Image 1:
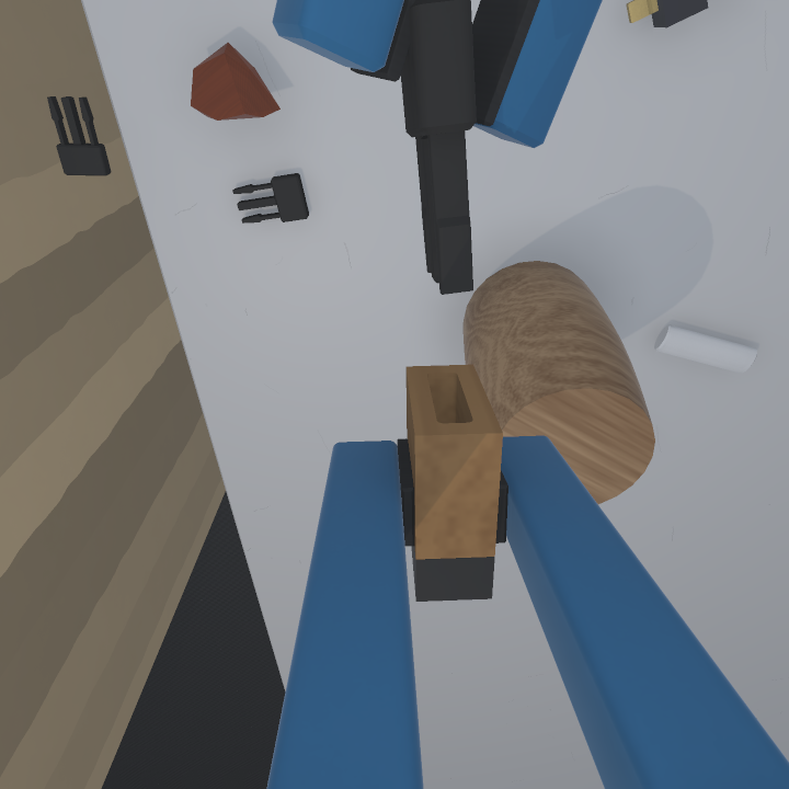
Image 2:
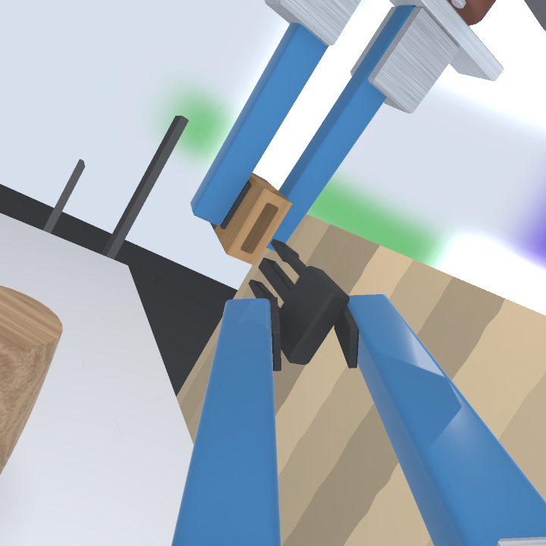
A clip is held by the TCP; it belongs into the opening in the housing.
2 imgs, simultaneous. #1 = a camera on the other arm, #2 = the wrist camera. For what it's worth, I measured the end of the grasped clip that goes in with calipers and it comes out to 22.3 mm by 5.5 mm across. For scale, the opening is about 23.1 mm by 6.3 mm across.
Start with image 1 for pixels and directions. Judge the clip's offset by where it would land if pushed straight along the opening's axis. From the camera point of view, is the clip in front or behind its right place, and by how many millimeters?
Behind, 6.3 mm

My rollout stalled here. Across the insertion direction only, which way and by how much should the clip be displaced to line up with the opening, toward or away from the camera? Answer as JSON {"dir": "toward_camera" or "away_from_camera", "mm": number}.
{"dir": "toward_camera", "mm": 6.3}

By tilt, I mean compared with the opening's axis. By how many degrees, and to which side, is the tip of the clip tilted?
5° to the right

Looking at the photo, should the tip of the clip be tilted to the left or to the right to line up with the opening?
To the left.

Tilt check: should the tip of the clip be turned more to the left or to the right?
left
